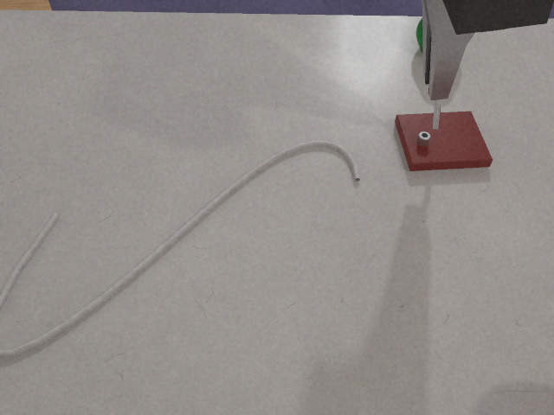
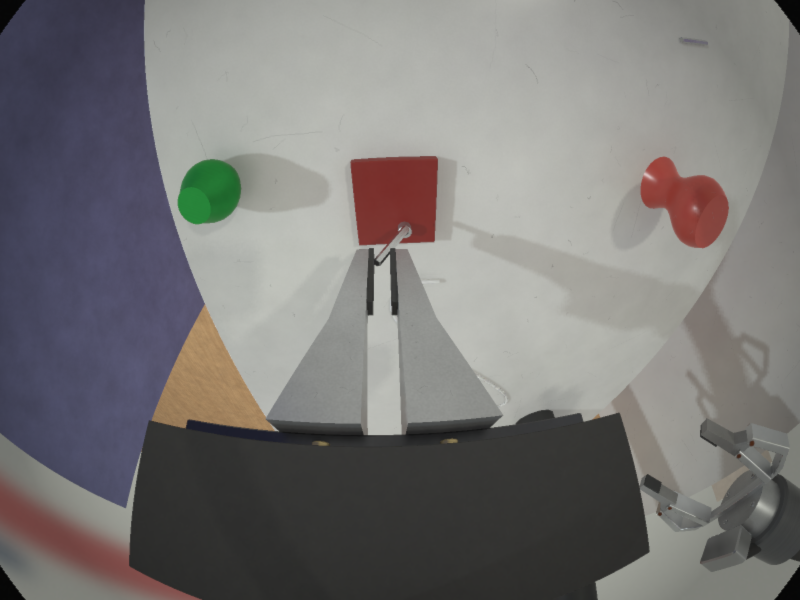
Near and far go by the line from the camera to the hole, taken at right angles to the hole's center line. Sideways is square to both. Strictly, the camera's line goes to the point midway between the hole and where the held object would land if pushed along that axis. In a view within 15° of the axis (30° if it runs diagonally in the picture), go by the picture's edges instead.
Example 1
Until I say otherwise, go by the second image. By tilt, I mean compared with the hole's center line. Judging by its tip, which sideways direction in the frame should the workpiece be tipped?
Left
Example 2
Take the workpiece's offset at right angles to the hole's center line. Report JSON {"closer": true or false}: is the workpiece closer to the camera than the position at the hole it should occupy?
{"closer": true}
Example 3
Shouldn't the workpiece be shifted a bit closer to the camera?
No
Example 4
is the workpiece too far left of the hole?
no
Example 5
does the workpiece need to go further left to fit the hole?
yes
